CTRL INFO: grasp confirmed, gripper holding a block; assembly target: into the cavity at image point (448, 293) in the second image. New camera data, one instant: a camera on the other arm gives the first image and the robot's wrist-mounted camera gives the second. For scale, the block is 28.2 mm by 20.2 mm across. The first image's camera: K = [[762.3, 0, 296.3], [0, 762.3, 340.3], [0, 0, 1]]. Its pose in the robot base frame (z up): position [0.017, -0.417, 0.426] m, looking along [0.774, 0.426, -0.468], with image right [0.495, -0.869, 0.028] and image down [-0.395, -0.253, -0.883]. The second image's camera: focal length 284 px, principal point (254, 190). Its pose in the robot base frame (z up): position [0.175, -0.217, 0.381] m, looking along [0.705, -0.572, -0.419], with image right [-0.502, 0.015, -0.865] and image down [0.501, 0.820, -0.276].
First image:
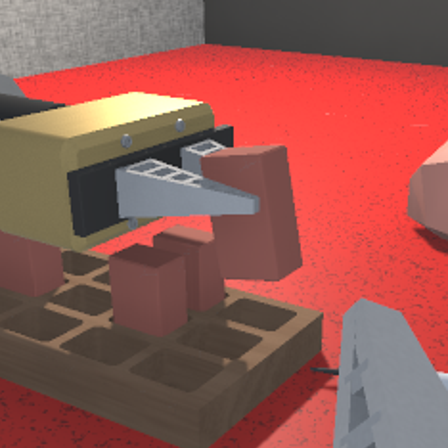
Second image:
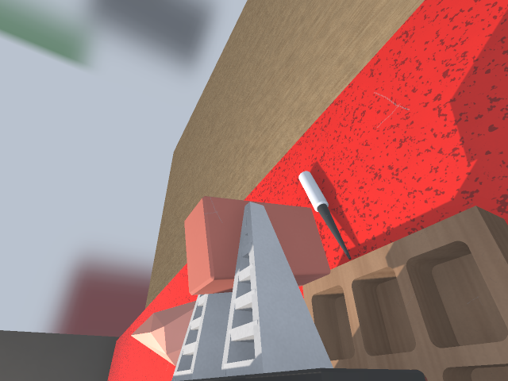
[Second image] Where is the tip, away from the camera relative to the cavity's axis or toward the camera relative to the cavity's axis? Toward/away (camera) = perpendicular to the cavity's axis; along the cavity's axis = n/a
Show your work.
The second image: tip at (306, 247), cavity at (448, 293)
The first image: tip at (262, 272), cavity at (176, 369)
Let g be the gap along the axis, d the offset away from the second image's camera, and s the offset downward in the second image
s ≈ -4.8 mm
In the second image it looks 50.4 mm out along the axis: 0.48 g + 0.88 d + 0.03 s = 50.4
In the first image it looks 37.1 mm out along the axis: 0.87 g + 0.19 d + 0.46 s = 37.1
Solving: g = 37.1 mm, d = 37.2 mm
=> Away

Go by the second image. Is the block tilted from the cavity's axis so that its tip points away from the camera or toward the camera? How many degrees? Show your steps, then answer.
If it were straight, the block would be seen about 52° from end-on
It's seen about 48° from end-on
Its back end leans 52 - 48 = 4° toward the camera, so its tip points away from the camera
=> Away, 4°

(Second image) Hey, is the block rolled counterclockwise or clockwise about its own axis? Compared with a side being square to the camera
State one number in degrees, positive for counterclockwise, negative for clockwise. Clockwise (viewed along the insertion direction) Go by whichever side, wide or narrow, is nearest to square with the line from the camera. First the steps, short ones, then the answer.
Across its tip, its midline runs from (298, 218) to (314, 278)
Square to the camera, that would run from (305, 215) to (306, 279)
So it's rolled about 21° counterclockwise
=> 21
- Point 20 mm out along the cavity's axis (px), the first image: (174, 325)
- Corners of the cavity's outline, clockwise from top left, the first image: (125, 371), (164, 346), (227, 366), (190, 394)
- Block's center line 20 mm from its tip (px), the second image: (267, 246)
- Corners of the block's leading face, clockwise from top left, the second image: (286, 227), (311, 209), (330, 271), (300, 284)
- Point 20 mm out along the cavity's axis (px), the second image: (413, 285)
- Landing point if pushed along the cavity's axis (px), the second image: (366, 261)
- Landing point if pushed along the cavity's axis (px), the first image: (261, 352)

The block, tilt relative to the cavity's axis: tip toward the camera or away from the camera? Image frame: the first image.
Toward

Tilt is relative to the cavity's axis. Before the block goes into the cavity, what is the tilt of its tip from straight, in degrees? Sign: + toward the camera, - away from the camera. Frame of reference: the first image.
+7°
